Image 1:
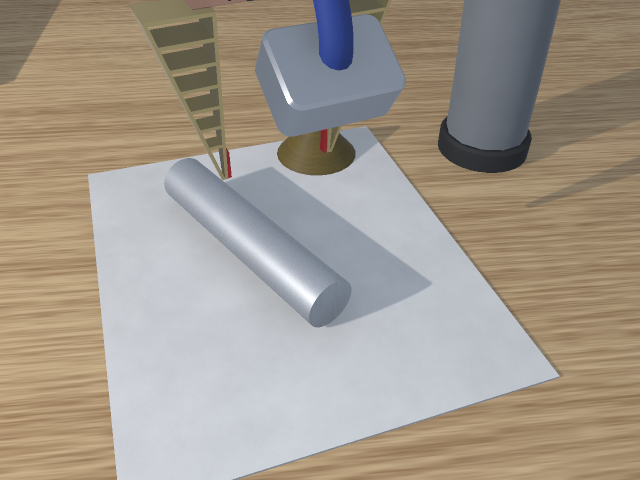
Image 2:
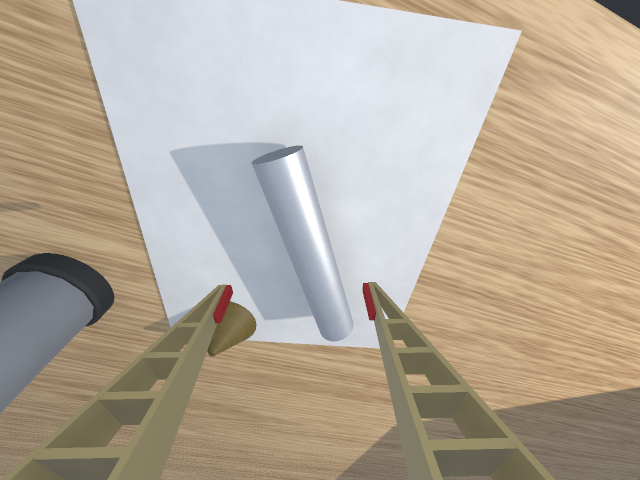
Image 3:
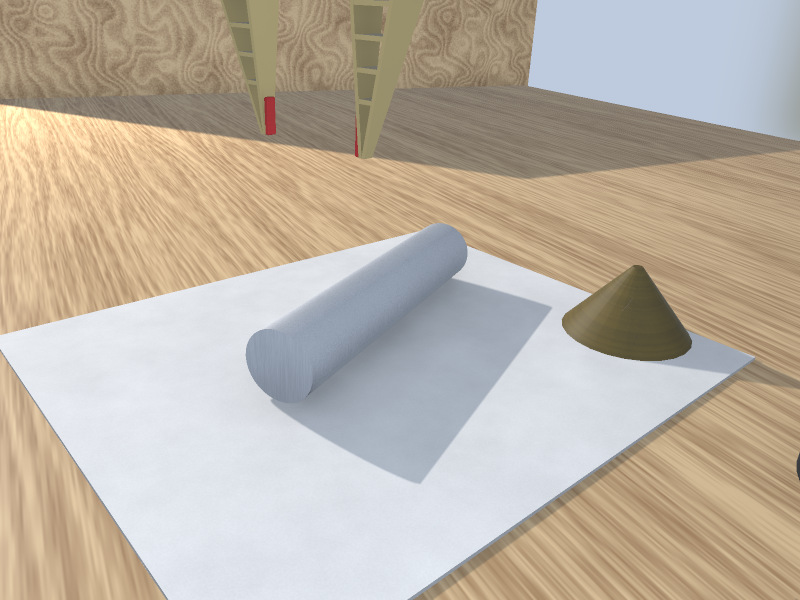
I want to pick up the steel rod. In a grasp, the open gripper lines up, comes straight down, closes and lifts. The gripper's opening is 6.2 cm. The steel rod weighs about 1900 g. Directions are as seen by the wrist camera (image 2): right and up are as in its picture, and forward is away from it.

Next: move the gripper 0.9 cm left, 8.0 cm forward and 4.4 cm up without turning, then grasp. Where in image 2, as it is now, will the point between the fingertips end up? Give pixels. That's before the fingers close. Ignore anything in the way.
(295, 213)

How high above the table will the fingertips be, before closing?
2.7 cm

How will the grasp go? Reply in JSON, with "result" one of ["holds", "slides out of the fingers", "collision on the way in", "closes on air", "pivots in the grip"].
{"result": "slides out of the fingers"}
